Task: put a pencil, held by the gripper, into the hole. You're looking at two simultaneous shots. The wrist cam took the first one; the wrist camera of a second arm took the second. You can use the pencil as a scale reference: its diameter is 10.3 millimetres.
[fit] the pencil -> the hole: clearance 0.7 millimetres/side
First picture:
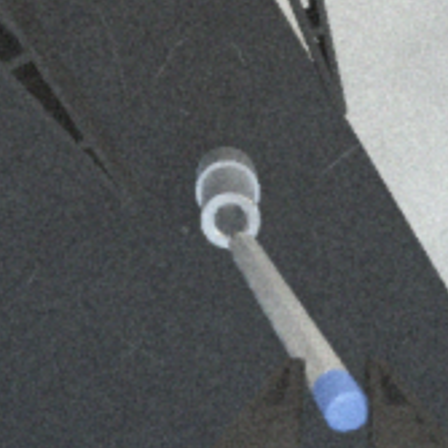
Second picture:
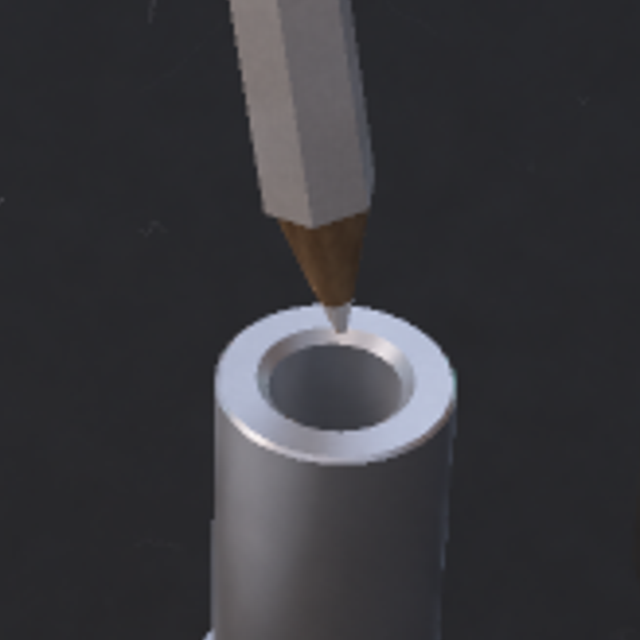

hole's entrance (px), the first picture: (230, 221)
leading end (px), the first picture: (233, 232)
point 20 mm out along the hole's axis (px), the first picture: (232, 239)
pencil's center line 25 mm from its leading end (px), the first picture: (248, 256)
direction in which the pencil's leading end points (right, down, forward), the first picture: [-0.30, -0.46, 0.84]
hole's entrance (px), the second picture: (335, 377)
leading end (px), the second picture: (341, 330)
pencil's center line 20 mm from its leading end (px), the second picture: (311, 137)
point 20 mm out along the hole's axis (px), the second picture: (343, 192)
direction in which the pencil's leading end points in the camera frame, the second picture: [0.15, 0.89, 0.44]
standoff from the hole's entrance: 2.4 mm
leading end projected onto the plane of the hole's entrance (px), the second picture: (340, 351)
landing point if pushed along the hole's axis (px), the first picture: (233, 230)

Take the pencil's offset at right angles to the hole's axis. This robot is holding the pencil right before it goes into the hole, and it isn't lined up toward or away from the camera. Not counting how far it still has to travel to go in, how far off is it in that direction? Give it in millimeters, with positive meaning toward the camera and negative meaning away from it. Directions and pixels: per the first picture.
-3.5 mm

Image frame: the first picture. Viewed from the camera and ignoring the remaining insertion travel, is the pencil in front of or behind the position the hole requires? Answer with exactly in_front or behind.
behind

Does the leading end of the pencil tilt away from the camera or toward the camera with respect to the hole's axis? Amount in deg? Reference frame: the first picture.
0.4° toward

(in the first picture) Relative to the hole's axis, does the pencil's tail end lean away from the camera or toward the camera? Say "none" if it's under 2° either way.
none

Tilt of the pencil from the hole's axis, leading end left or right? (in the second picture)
right

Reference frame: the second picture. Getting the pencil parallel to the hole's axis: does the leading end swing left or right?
left

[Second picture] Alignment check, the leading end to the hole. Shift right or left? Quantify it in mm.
0.3 mm left

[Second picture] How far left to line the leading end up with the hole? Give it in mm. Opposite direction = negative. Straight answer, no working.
0.3
